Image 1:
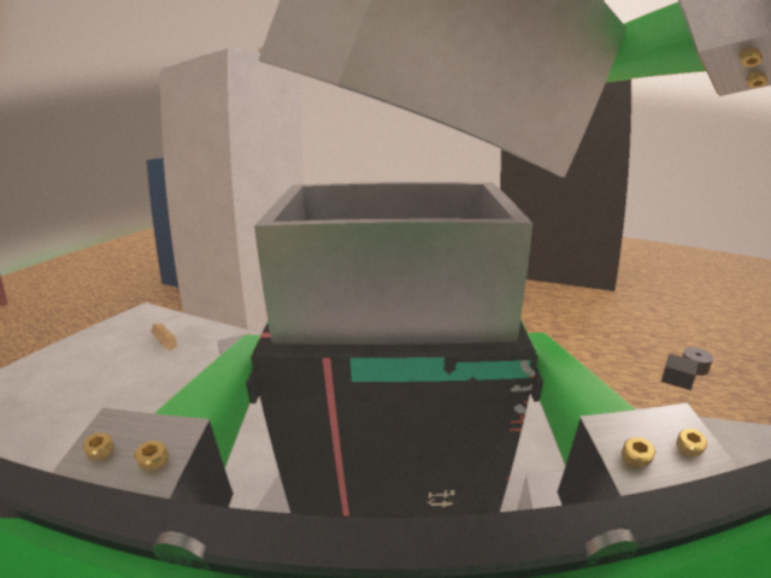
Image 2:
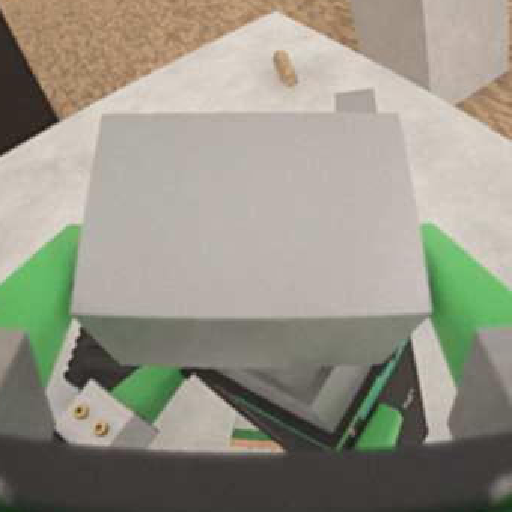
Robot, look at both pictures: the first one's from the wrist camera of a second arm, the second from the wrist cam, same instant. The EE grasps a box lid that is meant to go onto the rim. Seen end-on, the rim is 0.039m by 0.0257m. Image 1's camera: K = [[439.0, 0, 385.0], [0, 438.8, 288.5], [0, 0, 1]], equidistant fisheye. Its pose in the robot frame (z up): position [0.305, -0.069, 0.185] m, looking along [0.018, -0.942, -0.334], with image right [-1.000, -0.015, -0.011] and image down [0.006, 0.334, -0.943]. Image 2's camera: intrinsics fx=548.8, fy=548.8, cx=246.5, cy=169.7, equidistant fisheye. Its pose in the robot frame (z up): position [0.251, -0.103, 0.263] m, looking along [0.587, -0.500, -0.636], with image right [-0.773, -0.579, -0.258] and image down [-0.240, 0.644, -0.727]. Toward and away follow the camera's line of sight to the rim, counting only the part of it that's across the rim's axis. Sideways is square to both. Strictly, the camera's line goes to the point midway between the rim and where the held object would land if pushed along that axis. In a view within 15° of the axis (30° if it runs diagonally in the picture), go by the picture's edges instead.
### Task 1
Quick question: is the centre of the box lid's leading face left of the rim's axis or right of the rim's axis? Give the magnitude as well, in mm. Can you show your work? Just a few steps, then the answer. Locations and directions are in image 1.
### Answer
Leading end at [416, 113], rim at [393, 198]
Gap along the axis ≈ 14.0 mm
Pushed straight on, it lands at [416, 200]
Its miss has a component of 22.9 px right
Scale that way ≈ 6.19 px/mm
Offset = 22.9 / 6.19 = 3.7 mm
Final answer: right, 3.7 mm
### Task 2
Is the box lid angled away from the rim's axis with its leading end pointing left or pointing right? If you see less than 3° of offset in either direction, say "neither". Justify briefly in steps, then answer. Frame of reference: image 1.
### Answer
Leading end at [416, 113]
10 mm back along its center line: [439, 54]
If it were straight, that would be at [415, 49]
The difference has a component of 24.2 px right
At about 6.65 px/mm, that's 24.2 / 6.65 = 3.6 mm
Its back end leans asin(3.6 / 10) = 21° that way, so its leading end points left
Final answer: left
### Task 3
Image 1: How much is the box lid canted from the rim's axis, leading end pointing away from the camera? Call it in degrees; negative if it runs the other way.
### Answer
-2
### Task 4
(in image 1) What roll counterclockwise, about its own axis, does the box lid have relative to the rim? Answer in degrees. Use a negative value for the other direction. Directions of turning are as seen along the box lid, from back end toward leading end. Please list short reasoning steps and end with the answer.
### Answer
Across its leading end, its midline runs from [288, 70] to [502, 148]
Matched to the rim, that would run from [284, 68] to [539, 166]
So it's rolled about 33° counterclockwise
Final answer: 33
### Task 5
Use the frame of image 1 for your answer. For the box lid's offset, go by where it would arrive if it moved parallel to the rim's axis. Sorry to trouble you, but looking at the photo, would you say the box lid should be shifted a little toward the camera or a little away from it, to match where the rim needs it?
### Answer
away
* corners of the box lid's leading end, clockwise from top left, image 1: [257, 61], [337, 86], [452, 127], [564, 178]
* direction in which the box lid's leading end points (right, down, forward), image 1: [-0.35, 0.85, 0.39]
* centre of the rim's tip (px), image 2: [262, 308]
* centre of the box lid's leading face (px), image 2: [251, 284]
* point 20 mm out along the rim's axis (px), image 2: [225, 254]
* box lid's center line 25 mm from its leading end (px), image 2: [250, 218]
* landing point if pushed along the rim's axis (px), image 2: [274, 319]
